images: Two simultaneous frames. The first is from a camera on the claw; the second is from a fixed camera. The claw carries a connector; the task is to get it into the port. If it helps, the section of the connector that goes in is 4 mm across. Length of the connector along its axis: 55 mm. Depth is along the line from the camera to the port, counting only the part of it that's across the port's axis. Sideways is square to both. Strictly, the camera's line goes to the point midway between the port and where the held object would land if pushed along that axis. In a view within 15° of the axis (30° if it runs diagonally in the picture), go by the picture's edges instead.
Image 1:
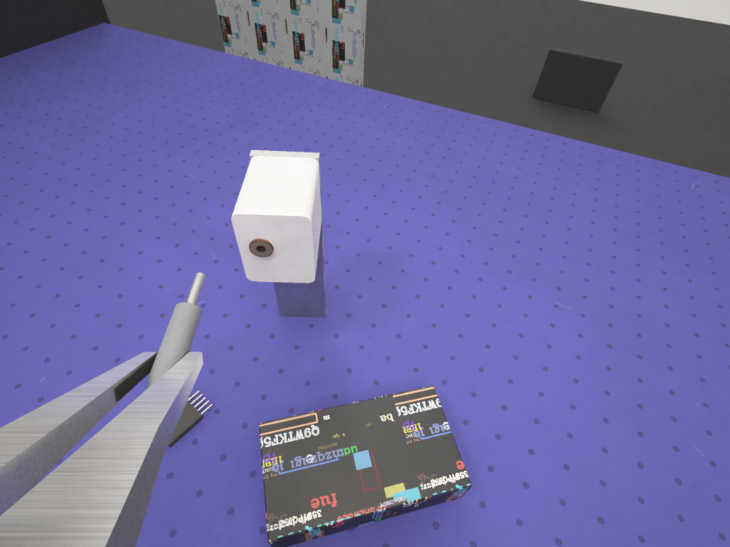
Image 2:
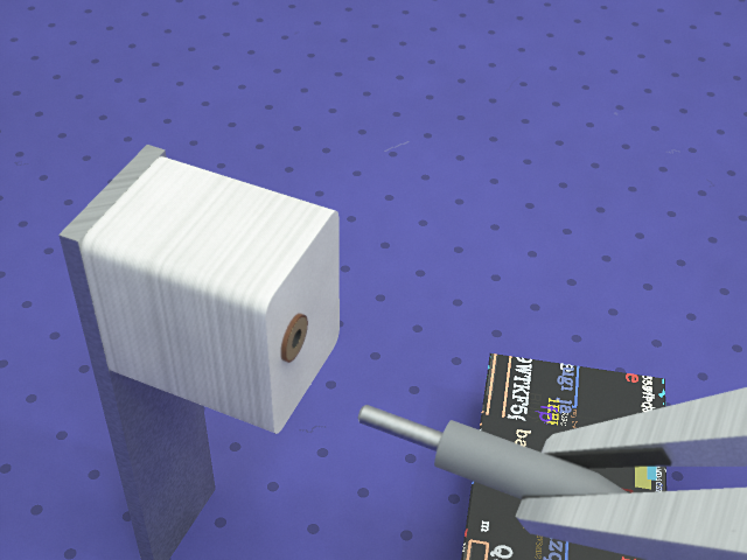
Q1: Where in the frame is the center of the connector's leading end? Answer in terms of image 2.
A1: (360, 412)
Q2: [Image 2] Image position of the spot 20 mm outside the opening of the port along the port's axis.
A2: (377, 367)
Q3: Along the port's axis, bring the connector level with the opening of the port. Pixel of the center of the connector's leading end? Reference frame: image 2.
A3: (253, 373)
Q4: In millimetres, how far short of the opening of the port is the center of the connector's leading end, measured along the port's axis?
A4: 25 mm
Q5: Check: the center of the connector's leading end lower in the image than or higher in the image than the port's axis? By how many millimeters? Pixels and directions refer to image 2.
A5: lower, 10 mm
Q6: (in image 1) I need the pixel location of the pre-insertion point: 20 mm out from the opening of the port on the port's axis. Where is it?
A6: (253, 281)
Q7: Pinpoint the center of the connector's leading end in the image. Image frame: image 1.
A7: (201, 274)
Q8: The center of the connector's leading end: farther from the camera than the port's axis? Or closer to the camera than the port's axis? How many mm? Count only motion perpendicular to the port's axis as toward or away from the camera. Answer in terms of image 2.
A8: closer, 19 mm
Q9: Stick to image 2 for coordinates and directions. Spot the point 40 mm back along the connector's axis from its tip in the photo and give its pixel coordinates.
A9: (550, 482)
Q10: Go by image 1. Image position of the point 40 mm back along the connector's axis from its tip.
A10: (170, 360)
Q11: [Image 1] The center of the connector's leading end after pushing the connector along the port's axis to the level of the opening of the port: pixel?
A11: (215, 234)
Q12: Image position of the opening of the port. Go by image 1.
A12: (261, 249)
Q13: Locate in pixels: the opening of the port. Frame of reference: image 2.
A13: (296, 338)
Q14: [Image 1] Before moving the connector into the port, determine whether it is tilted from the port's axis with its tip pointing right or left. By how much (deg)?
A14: 0°
